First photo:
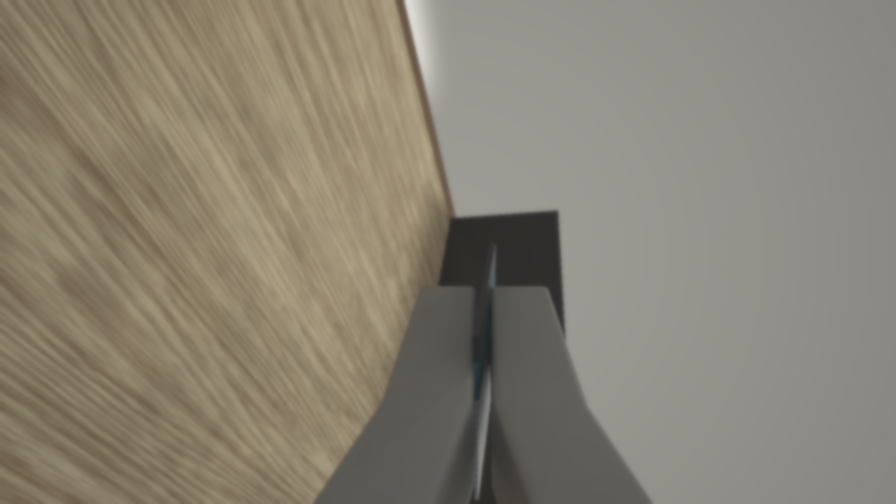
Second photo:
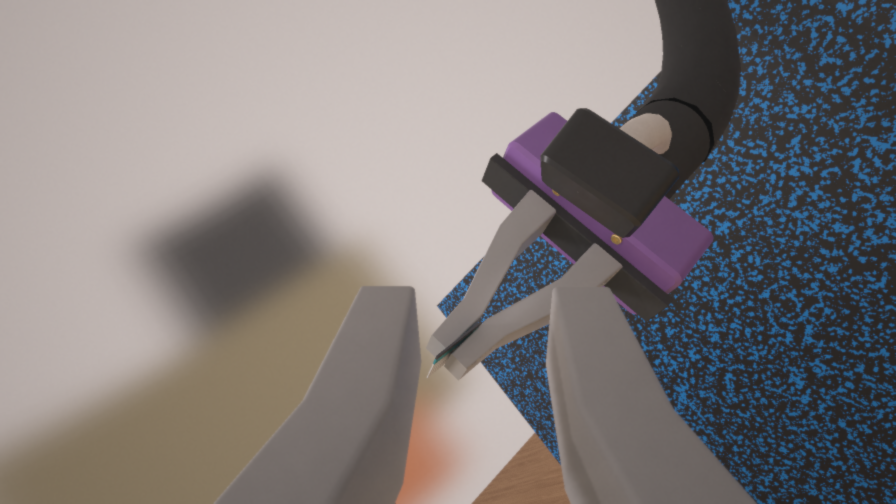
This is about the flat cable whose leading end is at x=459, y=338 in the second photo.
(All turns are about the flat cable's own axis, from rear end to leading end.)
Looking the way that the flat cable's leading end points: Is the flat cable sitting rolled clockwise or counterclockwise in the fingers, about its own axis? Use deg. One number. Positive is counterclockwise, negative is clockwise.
6

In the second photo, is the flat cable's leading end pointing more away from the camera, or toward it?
Toward
